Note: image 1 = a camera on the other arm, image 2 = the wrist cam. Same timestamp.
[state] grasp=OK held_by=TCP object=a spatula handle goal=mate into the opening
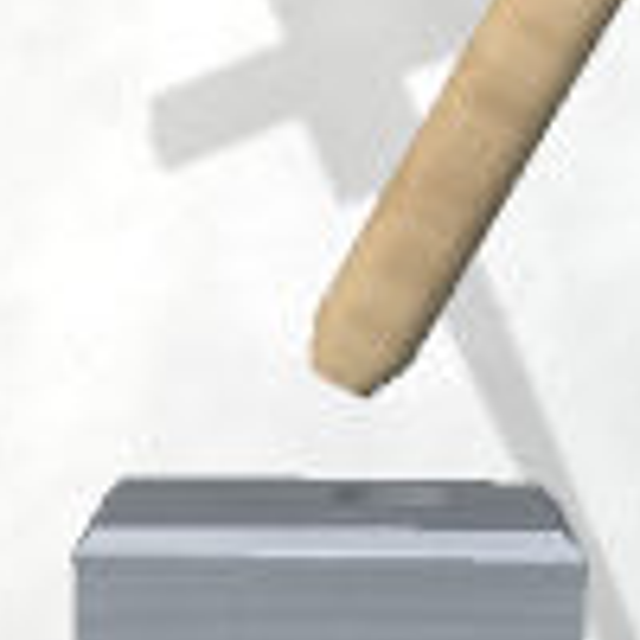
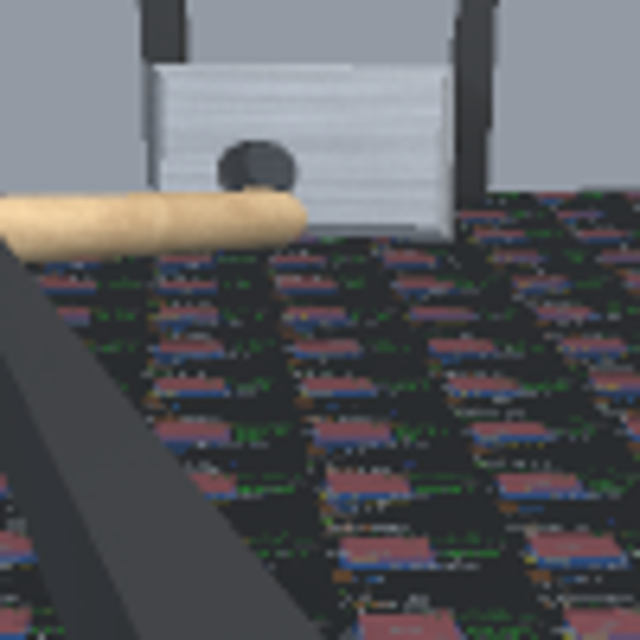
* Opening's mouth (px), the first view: [397, 495]
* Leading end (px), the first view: [338, 382]
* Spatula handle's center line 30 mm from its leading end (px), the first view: [519, 68]
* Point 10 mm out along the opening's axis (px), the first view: [399, 373]
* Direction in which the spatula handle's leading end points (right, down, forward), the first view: [-0.48, 0.81, 0.34]
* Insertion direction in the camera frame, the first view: [-0.01, 0.93, 0.36]
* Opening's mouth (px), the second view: [257, 173]
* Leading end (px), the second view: [288, 217]
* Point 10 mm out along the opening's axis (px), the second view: [248, 177]
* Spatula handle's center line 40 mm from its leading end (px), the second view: [79, 227]
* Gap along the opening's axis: 8.4 mm
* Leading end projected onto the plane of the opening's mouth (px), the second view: [294, 212]
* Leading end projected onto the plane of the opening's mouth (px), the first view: [337, 481]
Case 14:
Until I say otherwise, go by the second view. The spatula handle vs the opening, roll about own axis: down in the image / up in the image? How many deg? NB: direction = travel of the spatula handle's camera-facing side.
0°
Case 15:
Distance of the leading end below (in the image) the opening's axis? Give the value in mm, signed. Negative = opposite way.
4.8
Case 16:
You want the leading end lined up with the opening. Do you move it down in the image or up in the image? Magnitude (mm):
Up, 4.8 mm
